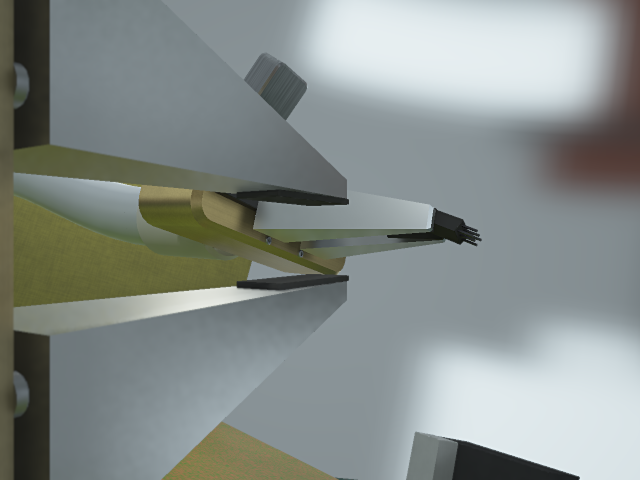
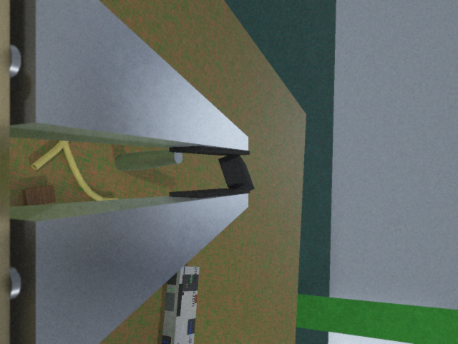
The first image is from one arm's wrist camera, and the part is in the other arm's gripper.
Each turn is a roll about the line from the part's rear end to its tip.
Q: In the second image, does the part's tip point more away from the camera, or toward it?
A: away

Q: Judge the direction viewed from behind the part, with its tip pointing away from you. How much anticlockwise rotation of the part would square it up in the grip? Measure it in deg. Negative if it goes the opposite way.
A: -21.0

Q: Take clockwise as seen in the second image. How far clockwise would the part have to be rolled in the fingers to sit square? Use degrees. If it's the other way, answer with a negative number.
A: 21.0
